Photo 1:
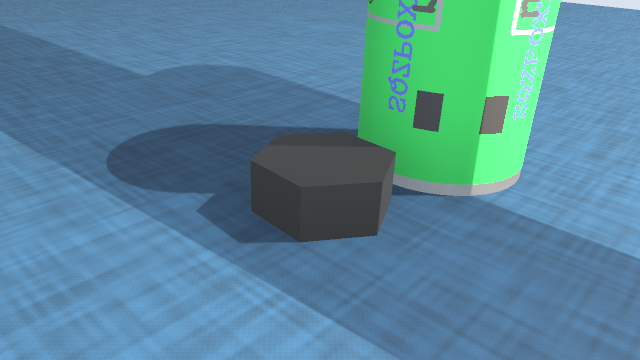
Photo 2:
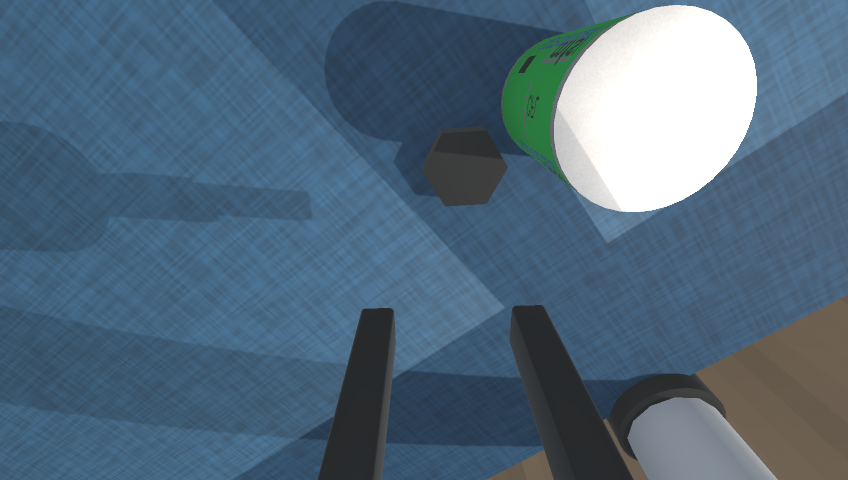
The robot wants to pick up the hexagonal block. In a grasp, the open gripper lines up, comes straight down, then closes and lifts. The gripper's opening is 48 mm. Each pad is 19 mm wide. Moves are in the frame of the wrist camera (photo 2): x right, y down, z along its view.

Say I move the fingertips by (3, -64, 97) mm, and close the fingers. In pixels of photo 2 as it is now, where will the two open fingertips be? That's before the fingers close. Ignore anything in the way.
(411, 197) and (483, 196)

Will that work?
No.

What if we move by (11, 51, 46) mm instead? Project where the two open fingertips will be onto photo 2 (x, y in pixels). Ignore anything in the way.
(421, 403) and (511, 401)

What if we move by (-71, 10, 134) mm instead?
(314, 301) and (378, 299)

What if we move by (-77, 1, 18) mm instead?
(232, 320) and (335, 319)

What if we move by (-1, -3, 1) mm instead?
(392, 319) and (506, 317)

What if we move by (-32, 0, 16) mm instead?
(329, 318) and (433, 316)

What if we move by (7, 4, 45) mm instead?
(415, 315) and (505, 314)

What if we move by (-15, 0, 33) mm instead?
(369, 311) and (465, 310)

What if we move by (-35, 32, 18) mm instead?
(323, 388) and (427, 386)
